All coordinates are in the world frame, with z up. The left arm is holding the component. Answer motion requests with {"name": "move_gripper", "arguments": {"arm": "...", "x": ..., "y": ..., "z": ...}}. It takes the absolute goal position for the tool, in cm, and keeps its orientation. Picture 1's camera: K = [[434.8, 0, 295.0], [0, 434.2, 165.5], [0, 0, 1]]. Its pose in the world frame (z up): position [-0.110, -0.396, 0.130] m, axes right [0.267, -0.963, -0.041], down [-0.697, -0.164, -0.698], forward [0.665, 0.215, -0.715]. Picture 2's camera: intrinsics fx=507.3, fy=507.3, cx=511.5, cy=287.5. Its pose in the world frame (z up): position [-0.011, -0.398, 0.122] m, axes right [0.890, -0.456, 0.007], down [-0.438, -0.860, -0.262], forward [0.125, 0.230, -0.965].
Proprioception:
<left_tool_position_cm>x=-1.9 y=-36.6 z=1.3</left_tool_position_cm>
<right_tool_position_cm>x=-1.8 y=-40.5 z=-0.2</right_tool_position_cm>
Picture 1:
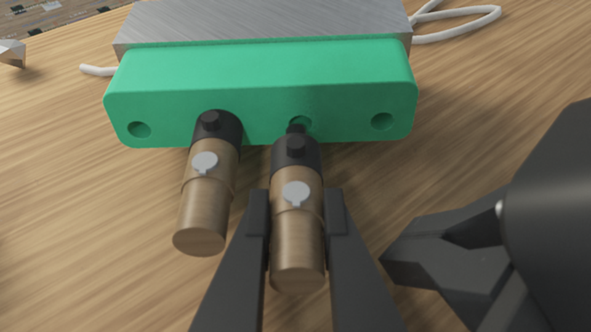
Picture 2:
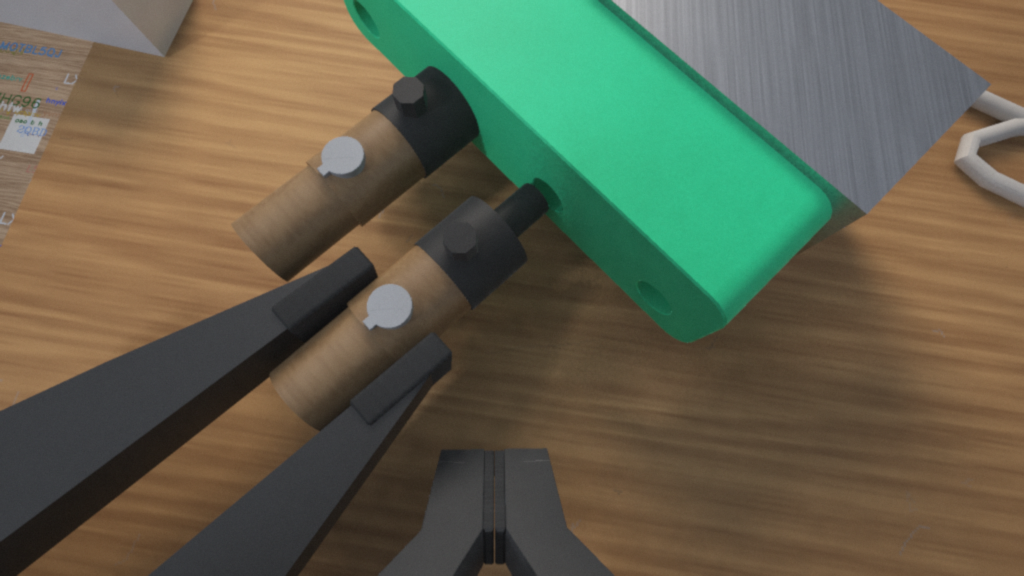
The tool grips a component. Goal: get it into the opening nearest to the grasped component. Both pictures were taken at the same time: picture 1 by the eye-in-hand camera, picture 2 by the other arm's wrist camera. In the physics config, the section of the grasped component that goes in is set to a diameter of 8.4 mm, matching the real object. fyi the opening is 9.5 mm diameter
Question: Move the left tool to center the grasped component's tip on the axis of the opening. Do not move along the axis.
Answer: {"name": "move_gripper", "arguments": {"arm": "left", "x": -1.8, "y": -36.8, "z": 1.5}}
